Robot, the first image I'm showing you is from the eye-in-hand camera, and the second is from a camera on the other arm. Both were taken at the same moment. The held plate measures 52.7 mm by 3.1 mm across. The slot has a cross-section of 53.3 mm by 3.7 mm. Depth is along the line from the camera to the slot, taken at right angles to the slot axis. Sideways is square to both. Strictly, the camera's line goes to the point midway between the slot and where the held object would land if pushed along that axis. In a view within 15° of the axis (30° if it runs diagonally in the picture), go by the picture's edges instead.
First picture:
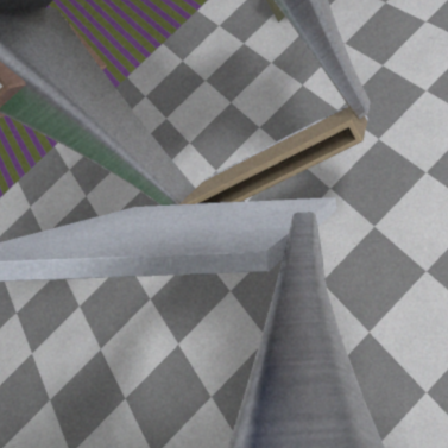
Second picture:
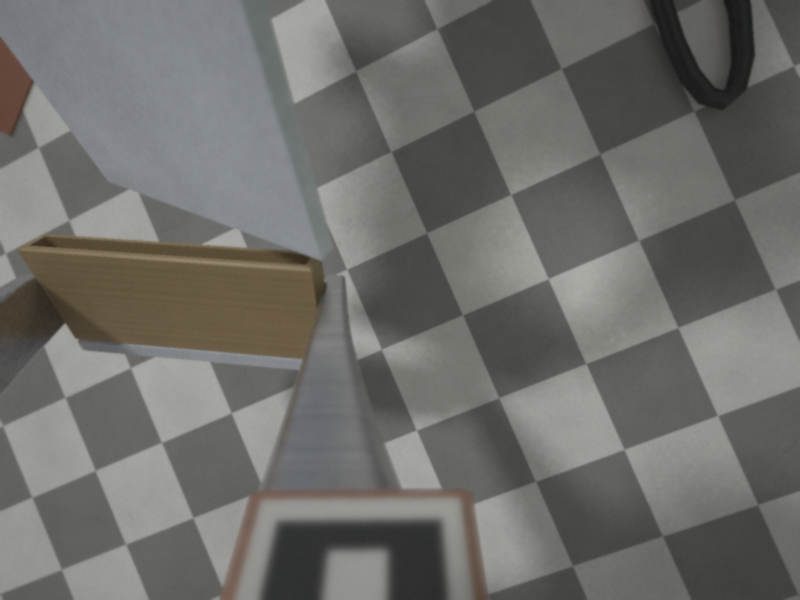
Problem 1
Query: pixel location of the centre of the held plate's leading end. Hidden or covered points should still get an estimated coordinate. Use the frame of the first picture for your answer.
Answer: (235,208)
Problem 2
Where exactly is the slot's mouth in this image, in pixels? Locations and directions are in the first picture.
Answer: (264,177)
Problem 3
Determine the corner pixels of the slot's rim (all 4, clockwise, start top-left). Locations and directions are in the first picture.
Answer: (179,212), (349,126), (356,139), (187,223)
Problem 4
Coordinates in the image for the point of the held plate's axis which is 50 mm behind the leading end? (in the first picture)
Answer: (107,260)
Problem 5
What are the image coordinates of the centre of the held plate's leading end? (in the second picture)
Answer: (208,211)
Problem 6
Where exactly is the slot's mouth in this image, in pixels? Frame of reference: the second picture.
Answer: (169,250)
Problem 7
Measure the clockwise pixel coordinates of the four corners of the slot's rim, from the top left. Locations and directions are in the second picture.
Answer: (28,245), (45,236), (312,254), (306,265)
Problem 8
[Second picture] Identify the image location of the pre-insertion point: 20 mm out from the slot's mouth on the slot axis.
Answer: (126,138)
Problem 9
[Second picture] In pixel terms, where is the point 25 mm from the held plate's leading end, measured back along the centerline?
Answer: (122,56)
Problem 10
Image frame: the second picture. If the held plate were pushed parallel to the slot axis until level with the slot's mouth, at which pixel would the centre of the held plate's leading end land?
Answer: (218,247)
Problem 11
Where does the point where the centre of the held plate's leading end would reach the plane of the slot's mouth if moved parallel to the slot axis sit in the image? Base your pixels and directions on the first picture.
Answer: (243,197)
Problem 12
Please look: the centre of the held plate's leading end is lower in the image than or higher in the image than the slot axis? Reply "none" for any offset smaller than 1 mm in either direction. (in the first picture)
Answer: lower
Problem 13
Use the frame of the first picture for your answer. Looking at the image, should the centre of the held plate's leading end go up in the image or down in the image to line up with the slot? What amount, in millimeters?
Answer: up, 6 mm
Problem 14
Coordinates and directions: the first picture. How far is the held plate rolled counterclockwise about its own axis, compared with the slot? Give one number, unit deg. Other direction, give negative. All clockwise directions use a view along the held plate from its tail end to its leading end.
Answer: -23
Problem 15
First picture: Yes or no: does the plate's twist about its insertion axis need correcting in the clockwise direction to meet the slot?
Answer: No
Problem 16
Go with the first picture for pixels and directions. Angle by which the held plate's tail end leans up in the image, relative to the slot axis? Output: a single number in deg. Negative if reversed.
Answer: 14
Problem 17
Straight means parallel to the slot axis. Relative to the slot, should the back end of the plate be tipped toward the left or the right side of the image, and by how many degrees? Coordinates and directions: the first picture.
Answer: Toward the right side, 3 degrees
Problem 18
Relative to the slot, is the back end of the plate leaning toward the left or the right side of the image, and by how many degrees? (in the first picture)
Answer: Toward the left side, 3 degrees
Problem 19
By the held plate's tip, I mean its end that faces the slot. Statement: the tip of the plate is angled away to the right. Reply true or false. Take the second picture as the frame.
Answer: true
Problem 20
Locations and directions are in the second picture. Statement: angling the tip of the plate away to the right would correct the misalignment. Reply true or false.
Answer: false
